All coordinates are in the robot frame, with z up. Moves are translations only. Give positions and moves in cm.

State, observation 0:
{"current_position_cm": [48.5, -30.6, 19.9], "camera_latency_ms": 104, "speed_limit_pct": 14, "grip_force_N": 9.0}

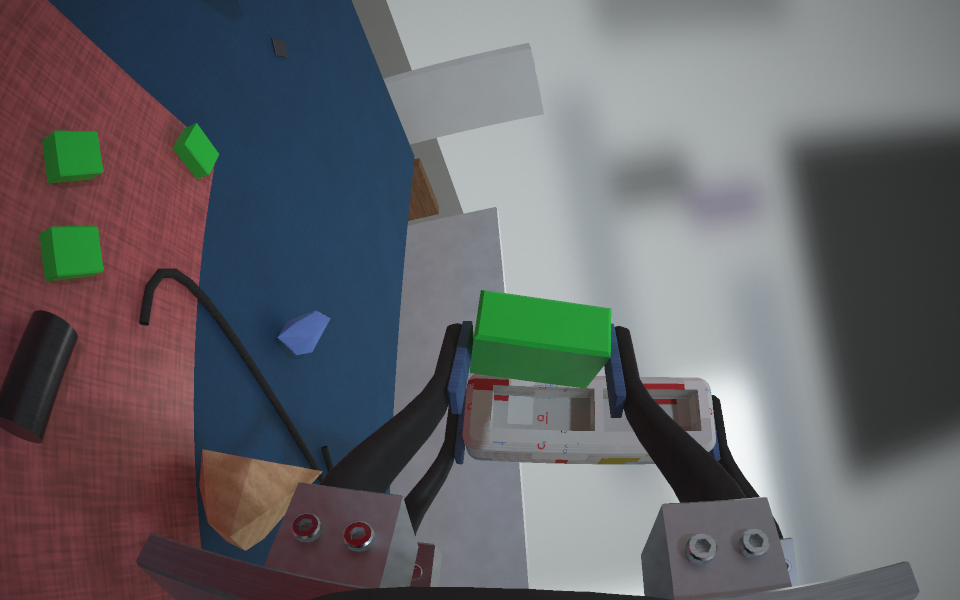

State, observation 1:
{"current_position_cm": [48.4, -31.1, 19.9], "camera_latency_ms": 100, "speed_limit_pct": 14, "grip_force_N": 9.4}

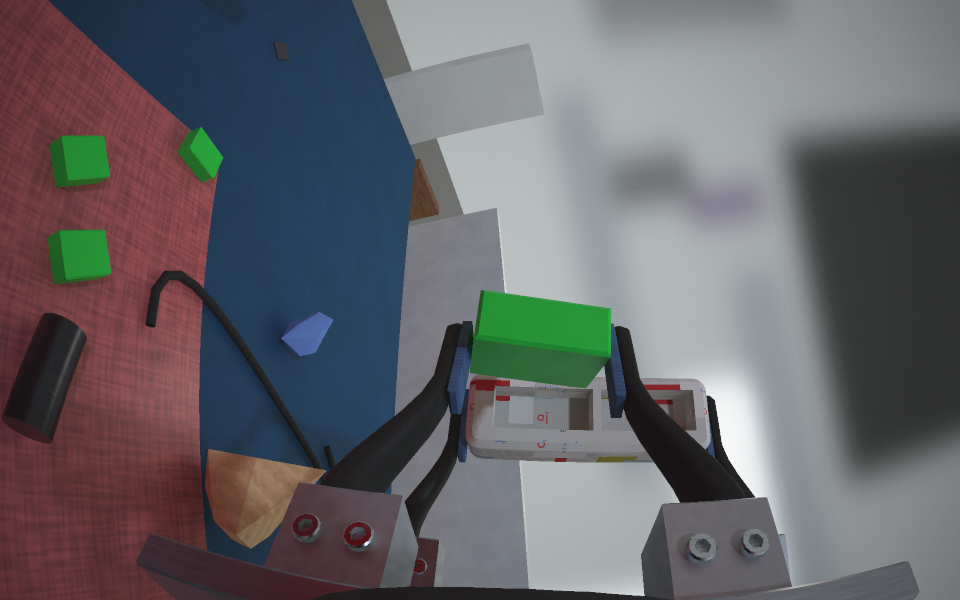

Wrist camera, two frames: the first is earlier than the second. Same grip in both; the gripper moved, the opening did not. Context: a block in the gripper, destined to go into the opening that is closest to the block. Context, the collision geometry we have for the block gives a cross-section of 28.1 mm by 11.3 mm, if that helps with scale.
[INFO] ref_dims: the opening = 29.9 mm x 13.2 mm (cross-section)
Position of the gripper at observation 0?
[48.5, -30.6, 19.9]

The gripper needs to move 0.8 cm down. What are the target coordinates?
[48.4, -31.1, 19.1]
